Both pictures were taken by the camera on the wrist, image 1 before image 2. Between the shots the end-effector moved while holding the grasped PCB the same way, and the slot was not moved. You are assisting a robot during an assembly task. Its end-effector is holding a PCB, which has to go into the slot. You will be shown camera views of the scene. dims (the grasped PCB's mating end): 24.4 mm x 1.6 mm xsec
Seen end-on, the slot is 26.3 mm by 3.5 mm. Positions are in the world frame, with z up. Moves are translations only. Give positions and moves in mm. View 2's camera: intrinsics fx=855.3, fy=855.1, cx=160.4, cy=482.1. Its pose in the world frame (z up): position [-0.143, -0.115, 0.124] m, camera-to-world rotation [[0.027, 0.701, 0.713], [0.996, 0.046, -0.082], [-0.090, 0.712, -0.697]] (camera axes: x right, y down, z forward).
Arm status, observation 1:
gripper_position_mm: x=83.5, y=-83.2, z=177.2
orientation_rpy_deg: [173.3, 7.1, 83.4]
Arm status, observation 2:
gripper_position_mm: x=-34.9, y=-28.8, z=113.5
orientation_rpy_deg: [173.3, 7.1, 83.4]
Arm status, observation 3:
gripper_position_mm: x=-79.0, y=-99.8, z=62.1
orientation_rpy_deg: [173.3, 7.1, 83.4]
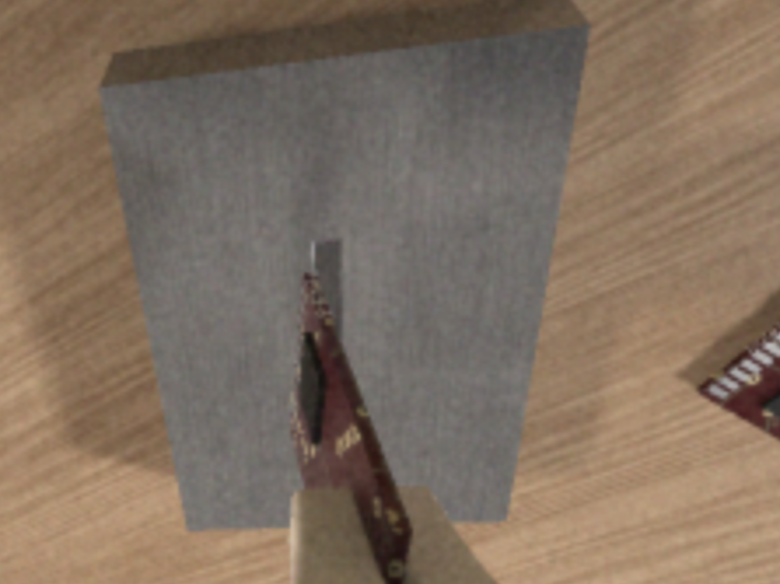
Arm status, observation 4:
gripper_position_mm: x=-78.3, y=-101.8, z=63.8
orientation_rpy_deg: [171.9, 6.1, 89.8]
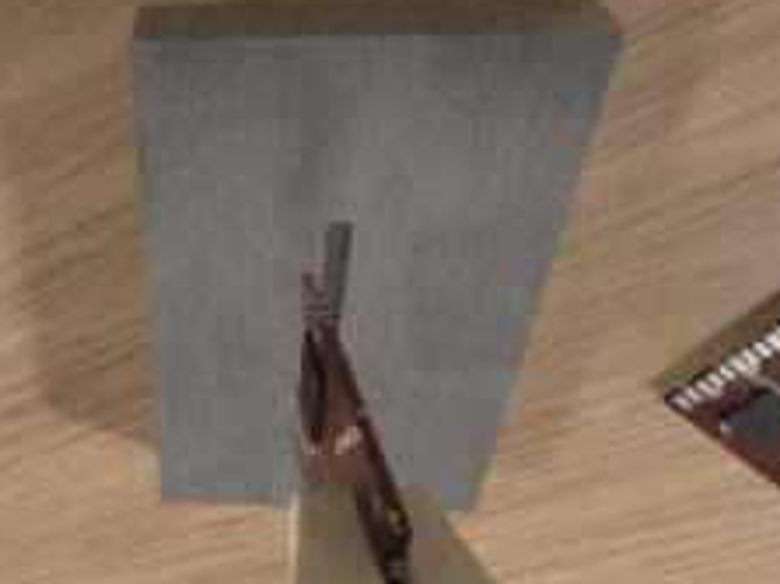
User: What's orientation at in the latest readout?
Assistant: [171.9, 6.1, 89.8]

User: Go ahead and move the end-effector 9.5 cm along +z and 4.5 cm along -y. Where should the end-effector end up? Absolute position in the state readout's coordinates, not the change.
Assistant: x=-78.3, y=-146.8, z=158.8

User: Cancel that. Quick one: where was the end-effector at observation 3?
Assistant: x=-79.0, y=-99.8, z=62.1
